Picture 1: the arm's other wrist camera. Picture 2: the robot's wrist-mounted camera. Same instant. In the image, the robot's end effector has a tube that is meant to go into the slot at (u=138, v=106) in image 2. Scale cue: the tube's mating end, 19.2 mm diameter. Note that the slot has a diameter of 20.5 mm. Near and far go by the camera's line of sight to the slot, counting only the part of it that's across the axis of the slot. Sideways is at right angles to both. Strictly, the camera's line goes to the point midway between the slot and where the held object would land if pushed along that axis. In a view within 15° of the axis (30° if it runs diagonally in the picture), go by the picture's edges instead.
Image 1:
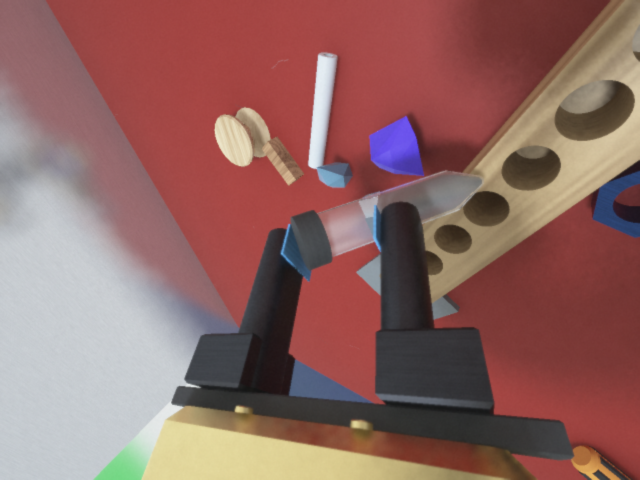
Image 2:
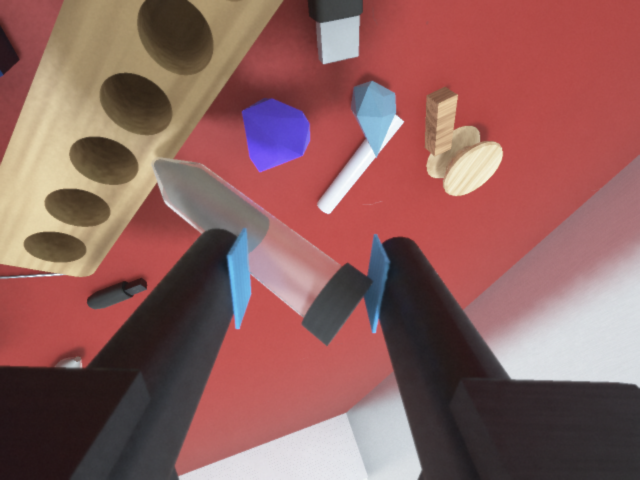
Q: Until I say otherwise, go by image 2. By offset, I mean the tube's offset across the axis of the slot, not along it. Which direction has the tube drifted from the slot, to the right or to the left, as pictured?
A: It has drifted to the right.
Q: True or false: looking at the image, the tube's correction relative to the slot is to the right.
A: False
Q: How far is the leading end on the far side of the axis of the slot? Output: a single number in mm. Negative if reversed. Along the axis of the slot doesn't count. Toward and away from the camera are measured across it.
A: 16.6
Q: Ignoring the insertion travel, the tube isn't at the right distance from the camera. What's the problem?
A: It's too far from the camera.
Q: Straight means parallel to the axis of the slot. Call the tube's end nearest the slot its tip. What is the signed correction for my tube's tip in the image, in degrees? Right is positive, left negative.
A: 34°
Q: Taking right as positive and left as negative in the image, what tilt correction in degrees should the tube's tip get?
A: 34°
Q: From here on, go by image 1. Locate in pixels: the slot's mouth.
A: (485, 209)
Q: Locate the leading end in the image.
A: (479, 180)
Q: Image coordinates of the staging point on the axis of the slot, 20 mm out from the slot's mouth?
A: (477, 230)
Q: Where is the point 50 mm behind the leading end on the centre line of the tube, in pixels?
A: (385, 213)
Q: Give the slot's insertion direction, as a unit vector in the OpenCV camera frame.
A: [0.56, -0.55, 0.61]
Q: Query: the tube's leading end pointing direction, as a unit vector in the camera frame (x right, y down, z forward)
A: [0.93, -0.33, 0.19]
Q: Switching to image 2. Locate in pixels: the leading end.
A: (157, 163)
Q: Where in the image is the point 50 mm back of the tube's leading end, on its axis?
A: (253, 237)
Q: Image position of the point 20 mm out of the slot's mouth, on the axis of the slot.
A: (132, 135)
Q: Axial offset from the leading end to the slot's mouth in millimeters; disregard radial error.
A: 5.8 mm
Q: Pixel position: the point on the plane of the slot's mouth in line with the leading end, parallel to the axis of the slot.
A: (158, 154)
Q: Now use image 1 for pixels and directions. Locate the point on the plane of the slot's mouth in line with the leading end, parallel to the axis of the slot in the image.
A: (482, 175)
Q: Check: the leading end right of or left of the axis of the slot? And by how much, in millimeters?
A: Left, 7.3 mm
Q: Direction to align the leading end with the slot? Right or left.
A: Right
